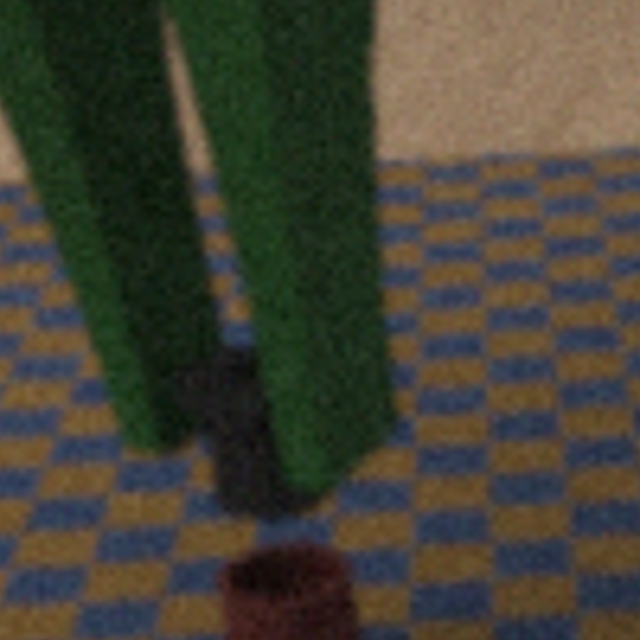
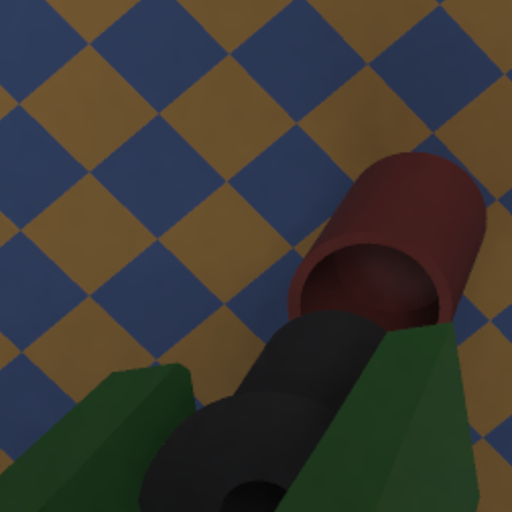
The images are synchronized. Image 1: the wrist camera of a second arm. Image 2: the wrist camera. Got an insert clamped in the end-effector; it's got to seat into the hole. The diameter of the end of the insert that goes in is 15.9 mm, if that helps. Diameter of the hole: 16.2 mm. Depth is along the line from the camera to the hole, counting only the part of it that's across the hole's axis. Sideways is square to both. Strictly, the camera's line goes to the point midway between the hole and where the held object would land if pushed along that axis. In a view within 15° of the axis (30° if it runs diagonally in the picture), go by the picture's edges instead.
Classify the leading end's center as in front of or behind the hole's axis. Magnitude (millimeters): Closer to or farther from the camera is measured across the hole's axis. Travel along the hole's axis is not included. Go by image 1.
0.1 mm behind
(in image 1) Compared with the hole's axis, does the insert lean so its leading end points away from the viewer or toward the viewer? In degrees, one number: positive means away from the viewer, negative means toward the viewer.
1
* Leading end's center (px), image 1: [273, 494]
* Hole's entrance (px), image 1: [284, 572]
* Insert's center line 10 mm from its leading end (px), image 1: [264, 427]
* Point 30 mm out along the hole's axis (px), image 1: [257, 369]
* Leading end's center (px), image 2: [333, 379]
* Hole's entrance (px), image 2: [369, 306]
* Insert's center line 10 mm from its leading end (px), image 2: [294, 452]
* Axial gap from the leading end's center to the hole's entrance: 11.9 mm
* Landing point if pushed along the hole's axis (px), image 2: [370, 306]
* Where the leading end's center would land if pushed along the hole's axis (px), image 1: [284, 572]
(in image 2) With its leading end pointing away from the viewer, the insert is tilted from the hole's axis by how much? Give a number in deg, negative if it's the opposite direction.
0
